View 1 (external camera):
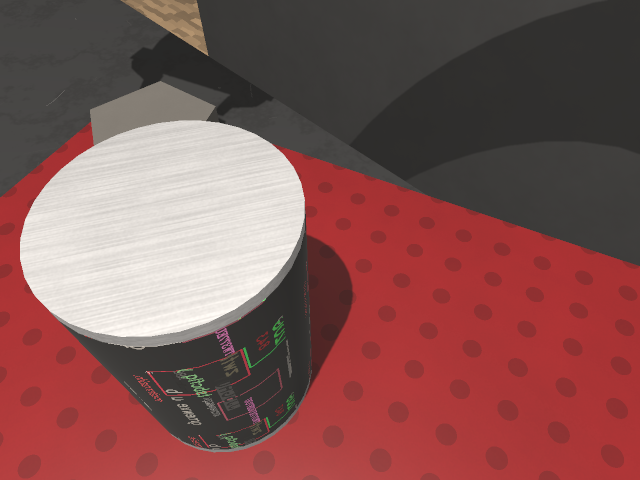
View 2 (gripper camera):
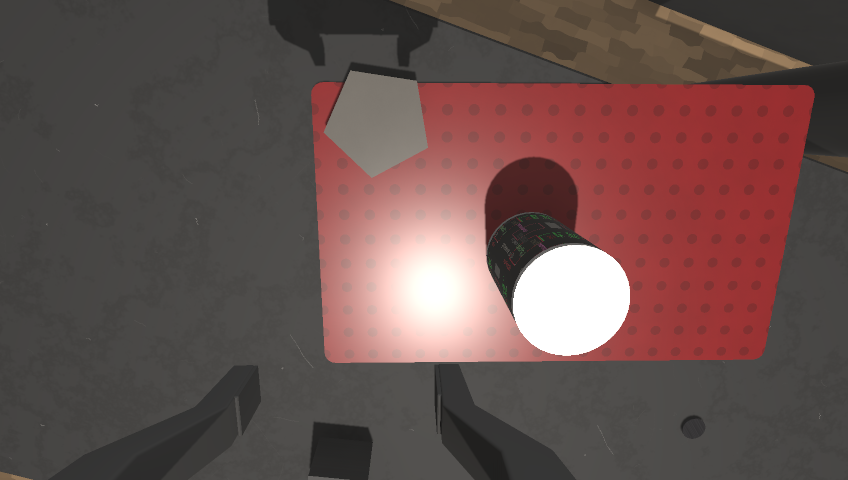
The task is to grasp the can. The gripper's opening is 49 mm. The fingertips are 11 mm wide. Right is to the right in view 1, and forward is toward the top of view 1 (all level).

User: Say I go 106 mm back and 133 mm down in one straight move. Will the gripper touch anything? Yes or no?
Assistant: No
